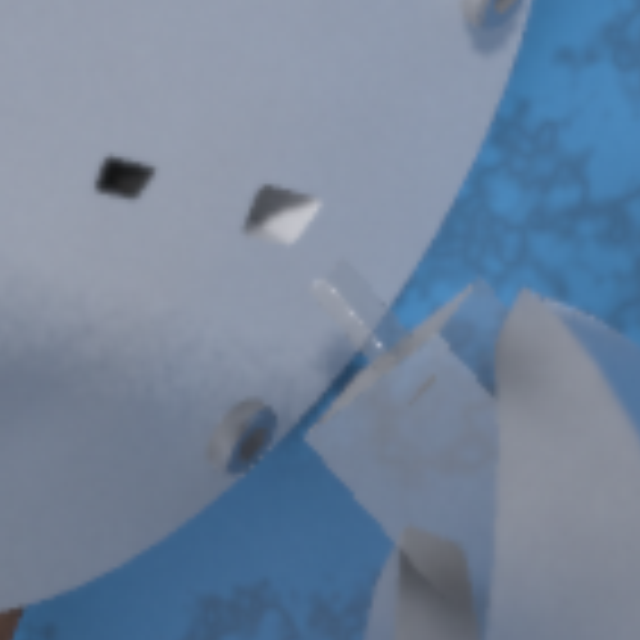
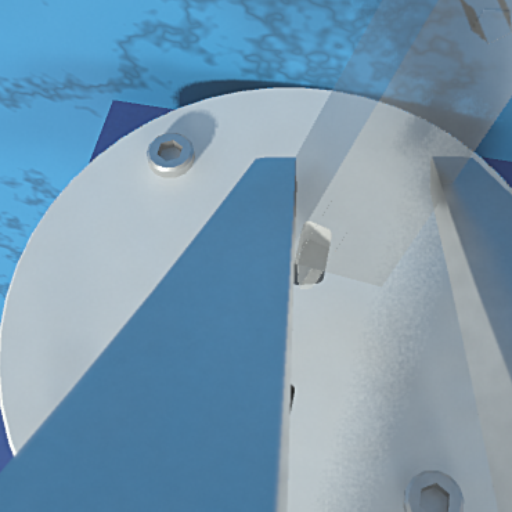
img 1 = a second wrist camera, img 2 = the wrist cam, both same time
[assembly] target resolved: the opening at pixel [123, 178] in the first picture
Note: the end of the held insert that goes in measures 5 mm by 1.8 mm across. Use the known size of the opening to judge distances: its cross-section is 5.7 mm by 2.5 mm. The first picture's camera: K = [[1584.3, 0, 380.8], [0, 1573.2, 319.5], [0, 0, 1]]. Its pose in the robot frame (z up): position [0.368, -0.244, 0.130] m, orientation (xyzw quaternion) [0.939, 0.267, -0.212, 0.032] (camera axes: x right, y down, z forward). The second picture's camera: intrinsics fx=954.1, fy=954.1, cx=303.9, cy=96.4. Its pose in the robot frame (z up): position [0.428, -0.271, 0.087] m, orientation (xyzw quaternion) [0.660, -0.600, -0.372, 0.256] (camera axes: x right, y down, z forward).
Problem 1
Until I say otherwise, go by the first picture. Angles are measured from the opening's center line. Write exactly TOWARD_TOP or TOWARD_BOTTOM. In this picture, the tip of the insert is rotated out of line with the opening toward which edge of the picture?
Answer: TOWARD_TOP

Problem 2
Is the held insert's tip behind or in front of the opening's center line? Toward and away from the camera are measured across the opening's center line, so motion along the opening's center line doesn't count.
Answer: Behind

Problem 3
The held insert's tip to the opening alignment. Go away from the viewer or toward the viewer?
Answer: Toward

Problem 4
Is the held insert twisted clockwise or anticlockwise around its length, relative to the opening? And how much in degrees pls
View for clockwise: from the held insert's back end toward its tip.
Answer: 10 deg anticlockwise

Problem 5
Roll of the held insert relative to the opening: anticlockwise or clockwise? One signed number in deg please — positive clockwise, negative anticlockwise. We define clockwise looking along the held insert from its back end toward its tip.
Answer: -10

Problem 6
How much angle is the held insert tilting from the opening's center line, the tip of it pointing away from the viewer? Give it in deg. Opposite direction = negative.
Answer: -26

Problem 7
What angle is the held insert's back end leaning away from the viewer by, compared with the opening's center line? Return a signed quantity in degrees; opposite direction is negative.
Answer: 26
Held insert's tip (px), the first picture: [325, 274]
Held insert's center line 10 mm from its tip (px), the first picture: [422, 386]
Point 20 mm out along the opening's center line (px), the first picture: [371, 346]
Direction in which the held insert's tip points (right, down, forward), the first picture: [-0.65, -0.76, -0.06]
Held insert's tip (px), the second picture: [304, 275]
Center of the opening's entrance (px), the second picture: [282, 403]
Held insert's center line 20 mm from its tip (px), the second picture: [378, 154]
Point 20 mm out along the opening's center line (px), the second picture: [279, 337]
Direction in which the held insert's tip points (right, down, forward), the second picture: [-0.41, 0.76, 0.51]
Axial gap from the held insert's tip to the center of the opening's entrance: 0.0092 m
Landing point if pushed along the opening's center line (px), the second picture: [304, 307]
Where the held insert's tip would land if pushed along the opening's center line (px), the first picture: [224, 207]

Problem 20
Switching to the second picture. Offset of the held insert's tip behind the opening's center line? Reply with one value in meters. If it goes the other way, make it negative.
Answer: 0.0123

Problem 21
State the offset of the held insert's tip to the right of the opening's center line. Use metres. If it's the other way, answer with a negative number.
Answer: 0.0029

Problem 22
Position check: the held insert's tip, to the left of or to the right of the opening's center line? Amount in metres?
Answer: 0.0029 m right
